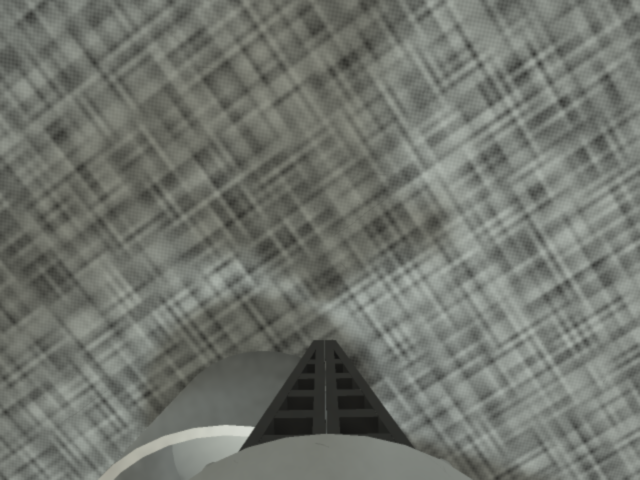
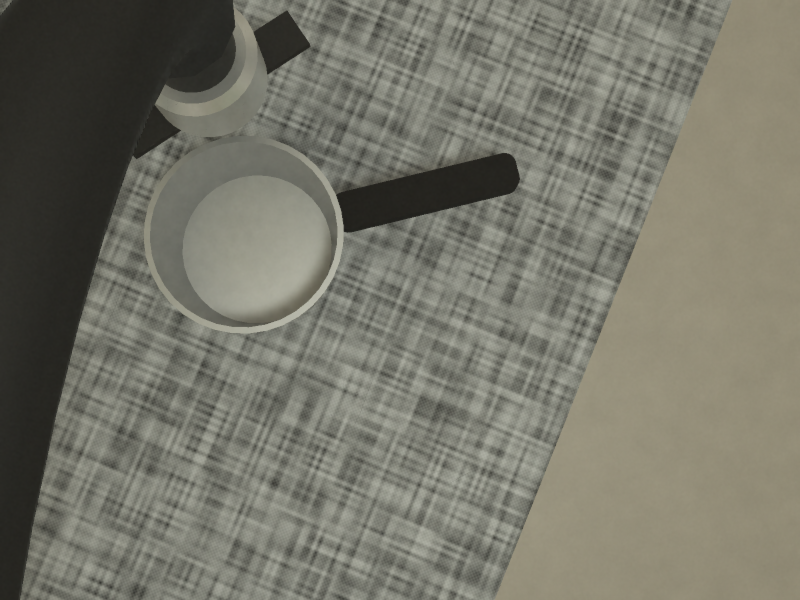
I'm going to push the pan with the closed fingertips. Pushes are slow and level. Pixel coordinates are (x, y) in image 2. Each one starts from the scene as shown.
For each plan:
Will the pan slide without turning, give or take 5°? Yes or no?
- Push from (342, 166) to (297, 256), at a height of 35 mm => No
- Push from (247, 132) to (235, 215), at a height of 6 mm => No
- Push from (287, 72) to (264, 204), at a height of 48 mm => Yes
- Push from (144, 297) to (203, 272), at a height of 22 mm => Yes
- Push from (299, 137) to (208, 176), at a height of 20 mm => No
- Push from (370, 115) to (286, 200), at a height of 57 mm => Yes
